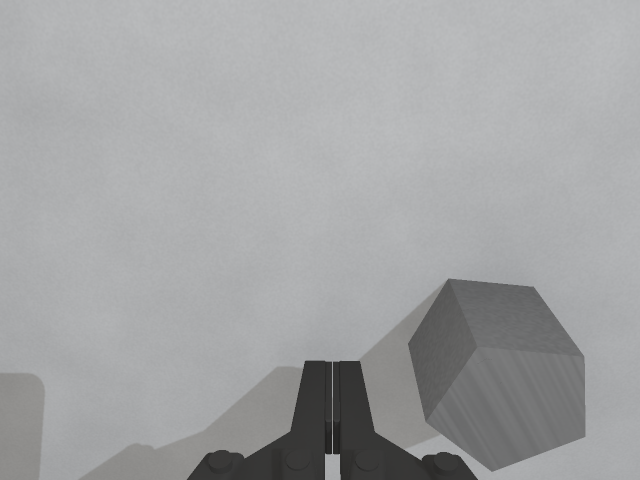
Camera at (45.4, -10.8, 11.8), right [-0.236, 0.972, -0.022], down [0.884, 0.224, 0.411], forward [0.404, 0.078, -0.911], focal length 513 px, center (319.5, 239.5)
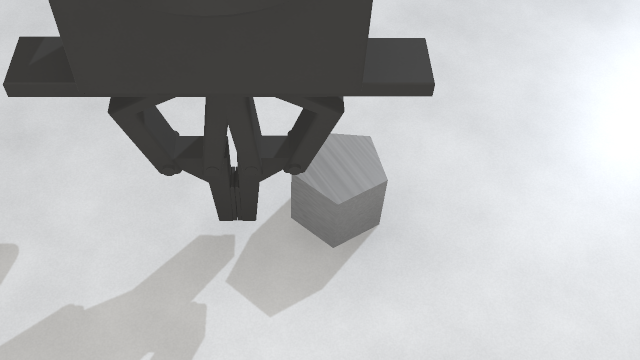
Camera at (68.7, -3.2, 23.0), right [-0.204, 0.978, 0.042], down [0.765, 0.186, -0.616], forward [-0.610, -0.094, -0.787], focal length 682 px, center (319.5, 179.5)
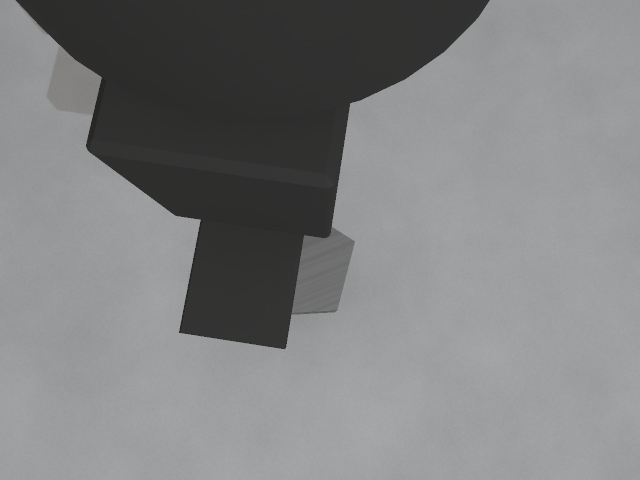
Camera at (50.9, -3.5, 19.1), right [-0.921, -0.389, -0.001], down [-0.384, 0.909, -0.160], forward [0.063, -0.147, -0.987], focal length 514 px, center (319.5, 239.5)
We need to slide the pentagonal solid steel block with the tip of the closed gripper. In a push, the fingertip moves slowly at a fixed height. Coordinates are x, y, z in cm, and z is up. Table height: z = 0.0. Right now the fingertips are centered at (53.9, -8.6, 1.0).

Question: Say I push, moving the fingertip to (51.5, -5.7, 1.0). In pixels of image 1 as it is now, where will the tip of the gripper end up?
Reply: (471, 324)

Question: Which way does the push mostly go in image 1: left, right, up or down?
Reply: right

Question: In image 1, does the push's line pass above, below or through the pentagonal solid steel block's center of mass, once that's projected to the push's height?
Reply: Above it

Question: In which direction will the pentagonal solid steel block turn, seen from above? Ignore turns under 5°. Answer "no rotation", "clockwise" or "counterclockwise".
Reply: clockwise
